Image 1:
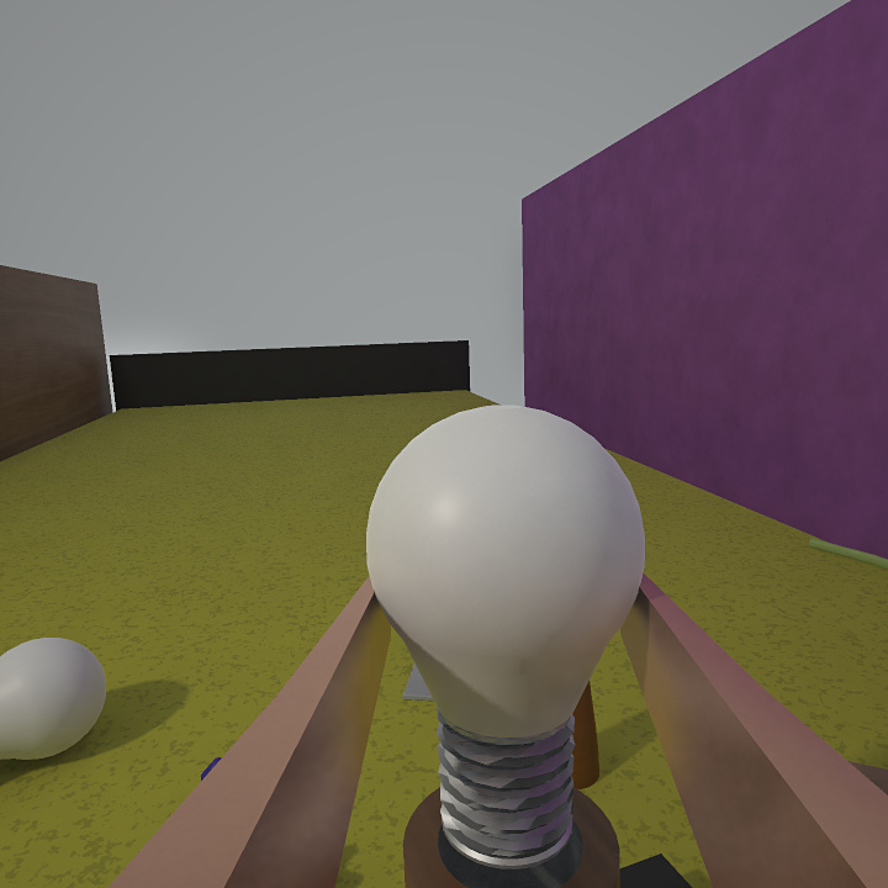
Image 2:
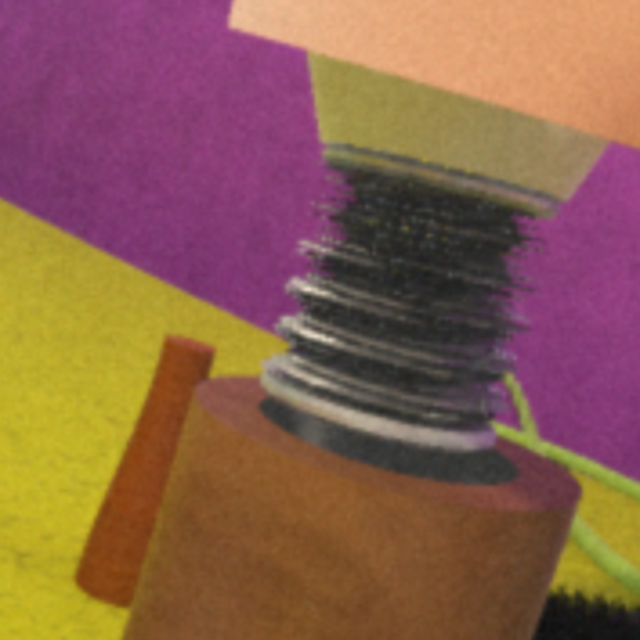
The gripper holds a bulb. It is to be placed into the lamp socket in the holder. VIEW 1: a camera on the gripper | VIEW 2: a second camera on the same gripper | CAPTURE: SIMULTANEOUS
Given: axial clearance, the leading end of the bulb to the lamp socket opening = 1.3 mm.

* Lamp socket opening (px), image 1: (509, 839)
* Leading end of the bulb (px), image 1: (506, 822)
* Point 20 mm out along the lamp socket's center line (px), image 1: (507, 743)
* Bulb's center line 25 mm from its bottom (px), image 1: (505, 702)
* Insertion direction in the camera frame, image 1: [0.04, 0.98, 0.18]
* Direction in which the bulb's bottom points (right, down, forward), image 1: [0.03, 0.99, 0.16]
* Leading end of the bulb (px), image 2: (376, 416)
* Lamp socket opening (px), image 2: (389, 437)
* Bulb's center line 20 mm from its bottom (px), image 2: (429, 229)
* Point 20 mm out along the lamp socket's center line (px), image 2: (444, 247)
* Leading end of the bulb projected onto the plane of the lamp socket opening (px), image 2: (372, 428)
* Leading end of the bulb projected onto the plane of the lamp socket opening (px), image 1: (506, 828)
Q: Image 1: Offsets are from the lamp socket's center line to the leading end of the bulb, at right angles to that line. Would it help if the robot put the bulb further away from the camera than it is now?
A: No
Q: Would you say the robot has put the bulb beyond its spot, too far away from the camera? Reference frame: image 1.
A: Yes
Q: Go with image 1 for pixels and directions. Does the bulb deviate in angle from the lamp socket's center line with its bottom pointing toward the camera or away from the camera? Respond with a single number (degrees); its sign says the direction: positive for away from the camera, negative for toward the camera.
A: -1
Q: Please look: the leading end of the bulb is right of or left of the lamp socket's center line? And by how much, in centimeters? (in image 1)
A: Left, 0.05 cm
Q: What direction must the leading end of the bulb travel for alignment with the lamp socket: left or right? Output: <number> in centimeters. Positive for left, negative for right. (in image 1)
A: -0.05
